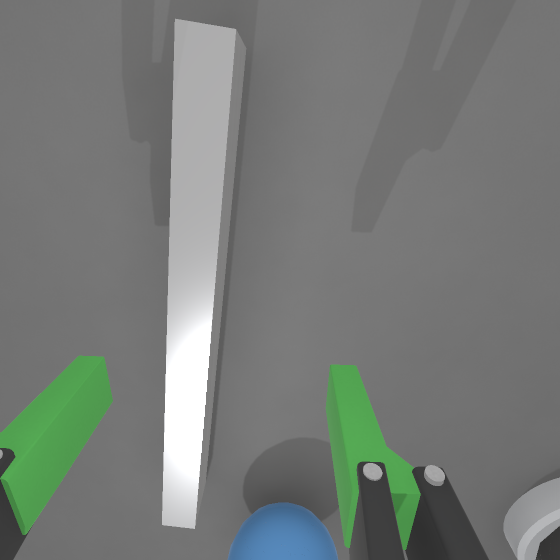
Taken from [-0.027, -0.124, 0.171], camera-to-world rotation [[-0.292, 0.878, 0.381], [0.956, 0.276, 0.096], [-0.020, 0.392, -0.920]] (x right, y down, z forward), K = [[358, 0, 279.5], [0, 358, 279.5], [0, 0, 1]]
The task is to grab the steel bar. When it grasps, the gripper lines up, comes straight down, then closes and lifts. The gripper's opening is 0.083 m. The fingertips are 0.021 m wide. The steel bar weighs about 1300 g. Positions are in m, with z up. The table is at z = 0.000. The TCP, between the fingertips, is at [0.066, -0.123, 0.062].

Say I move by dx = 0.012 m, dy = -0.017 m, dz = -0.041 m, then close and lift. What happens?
It's held firmly, and lifts cleanly.

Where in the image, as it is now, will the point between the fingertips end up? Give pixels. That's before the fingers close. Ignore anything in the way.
[192, 340]

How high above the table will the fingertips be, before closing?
0.022 m
